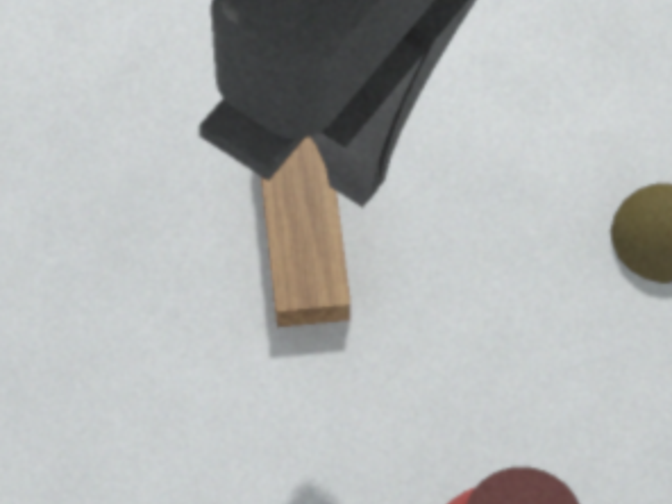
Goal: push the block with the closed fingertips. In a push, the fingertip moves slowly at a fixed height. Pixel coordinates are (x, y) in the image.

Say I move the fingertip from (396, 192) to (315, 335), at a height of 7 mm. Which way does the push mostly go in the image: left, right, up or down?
down

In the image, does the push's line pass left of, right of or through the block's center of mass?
Right of it

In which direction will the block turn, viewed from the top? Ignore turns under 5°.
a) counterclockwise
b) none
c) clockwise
c
